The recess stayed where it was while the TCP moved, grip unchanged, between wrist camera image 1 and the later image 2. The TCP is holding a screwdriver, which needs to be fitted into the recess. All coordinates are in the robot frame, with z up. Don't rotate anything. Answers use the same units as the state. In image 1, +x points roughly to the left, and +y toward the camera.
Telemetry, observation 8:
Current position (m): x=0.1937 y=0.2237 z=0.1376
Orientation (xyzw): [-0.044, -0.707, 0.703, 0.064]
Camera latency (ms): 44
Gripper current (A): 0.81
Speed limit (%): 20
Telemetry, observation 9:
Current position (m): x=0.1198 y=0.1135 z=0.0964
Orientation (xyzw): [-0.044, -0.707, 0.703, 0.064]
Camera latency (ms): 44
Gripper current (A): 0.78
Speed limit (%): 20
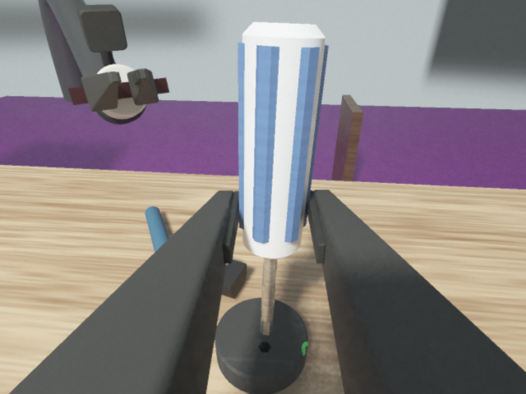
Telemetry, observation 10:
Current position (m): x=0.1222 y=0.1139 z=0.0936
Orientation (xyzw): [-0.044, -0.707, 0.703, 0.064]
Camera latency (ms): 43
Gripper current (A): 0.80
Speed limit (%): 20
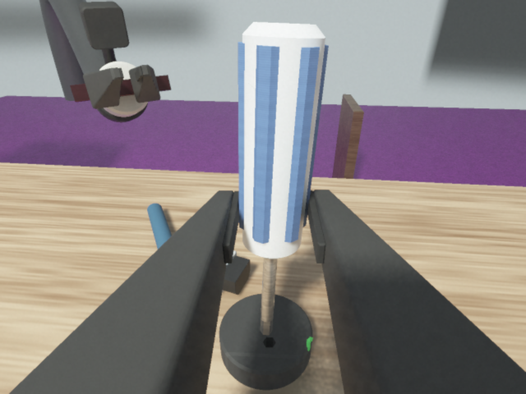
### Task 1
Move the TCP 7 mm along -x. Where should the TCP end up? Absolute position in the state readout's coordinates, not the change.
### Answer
x=0.1152 y=0.1139 z=0.0936

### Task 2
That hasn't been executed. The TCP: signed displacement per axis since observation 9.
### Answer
x=0.0024 y=0.0004 z=-0.0028
